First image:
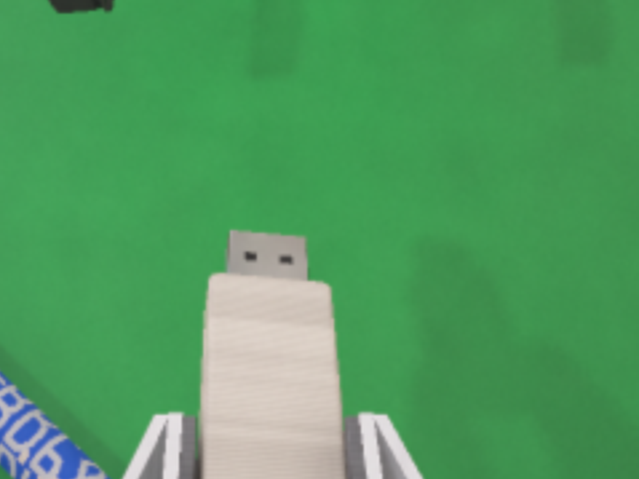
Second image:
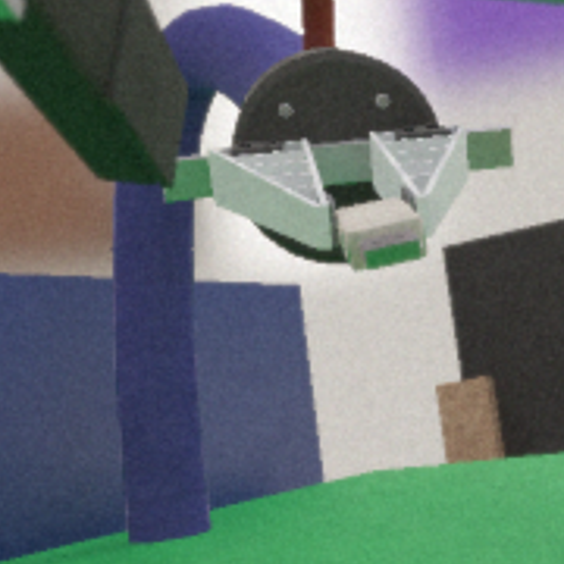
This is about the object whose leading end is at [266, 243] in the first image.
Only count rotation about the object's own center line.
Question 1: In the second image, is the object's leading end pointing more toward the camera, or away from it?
toward
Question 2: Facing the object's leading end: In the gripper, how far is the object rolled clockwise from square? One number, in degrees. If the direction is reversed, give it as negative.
-7
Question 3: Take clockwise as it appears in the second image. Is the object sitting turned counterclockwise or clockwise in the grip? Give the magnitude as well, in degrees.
counterclockwise, 7°
